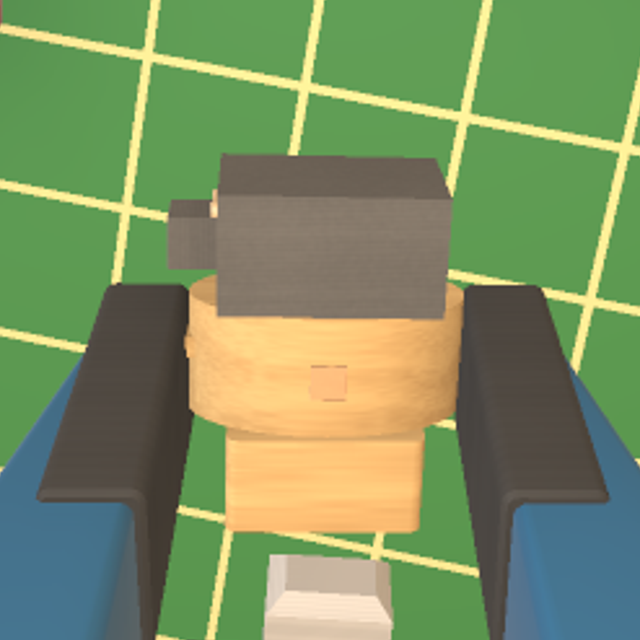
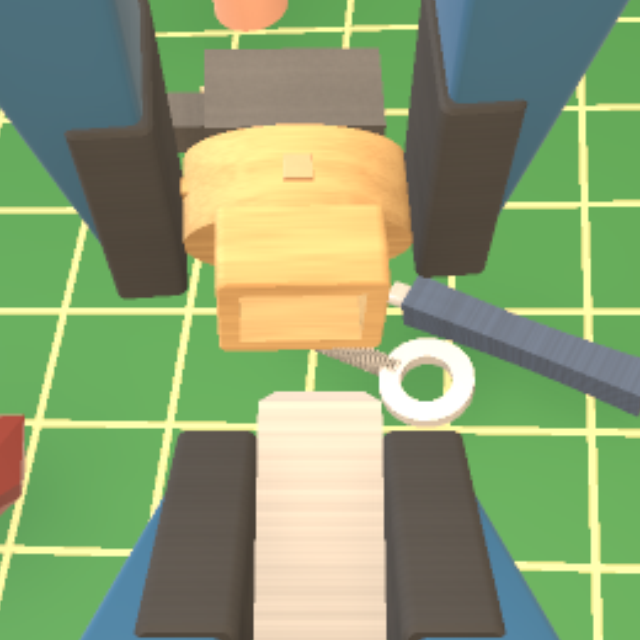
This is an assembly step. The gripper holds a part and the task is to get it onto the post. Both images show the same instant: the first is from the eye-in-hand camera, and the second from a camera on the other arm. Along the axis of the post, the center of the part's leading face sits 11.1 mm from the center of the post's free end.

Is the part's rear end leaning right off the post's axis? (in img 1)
no
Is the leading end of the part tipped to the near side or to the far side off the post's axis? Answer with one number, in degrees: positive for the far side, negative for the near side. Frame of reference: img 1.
-6
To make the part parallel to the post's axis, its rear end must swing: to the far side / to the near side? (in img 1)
near side
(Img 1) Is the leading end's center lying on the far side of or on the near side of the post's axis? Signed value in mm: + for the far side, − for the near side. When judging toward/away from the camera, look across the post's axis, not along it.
0.6
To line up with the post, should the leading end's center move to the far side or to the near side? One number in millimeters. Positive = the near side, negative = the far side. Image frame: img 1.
0.6
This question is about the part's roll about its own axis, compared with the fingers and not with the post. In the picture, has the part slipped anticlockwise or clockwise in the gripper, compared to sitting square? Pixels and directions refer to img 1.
anticlockwise
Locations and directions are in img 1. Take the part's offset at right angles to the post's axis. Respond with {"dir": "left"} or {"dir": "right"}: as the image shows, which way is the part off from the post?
{"dir": "left"}
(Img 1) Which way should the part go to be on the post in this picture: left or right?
right
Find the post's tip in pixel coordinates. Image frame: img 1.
[331, 574]
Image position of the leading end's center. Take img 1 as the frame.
[319, 492]
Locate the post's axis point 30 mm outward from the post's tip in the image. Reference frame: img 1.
[354, 355]
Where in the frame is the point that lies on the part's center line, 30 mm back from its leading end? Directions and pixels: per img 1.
[329, 246]
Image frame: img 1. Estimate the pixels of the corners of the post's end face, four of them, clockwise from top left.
[286, 554], [374, 559], [376, 596], [285, 590]
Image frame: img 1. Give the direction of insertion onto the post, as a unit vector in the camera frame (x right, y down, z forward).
[-0.09, 0.91, 0.41]
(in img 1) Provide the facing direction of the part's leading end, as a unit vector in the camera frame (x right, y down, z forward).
[-0.04, 0.95, 0.31]
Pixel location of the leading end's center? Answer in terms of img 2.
[302, 319]
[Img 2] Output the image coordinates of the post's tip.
[320, 400]
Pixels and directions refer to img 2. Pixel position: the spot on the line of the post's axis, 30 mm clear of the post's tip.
[320, 183]
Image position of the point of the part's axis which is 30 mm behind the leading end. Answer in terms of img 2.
[293, 127]
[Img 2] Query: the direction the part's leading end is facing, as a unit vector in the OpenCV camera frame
[0.05, 0.88, -0.47]
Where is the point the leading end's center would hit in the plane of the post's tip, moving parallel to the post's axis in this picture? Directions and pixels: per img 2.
[301, 402]
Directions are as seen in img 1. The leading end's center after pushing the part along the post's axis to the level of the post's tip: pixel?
[311, 569]
